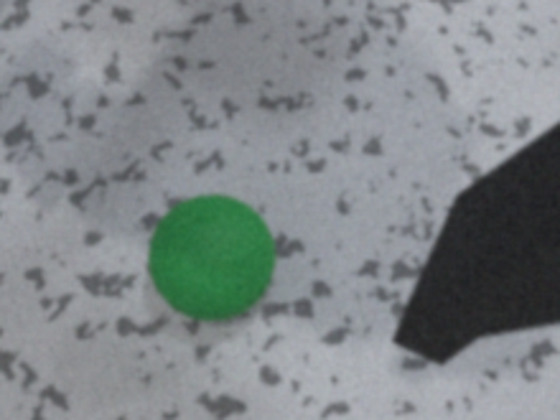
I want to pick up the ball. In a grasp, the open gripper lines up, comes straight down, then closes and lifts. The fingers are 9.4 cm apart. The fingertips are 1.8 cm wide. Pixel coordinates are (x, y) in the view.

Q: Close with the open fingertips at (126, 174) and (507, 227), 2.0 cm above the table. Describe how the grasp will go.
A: A finger catches its edge, and pushes it aside.
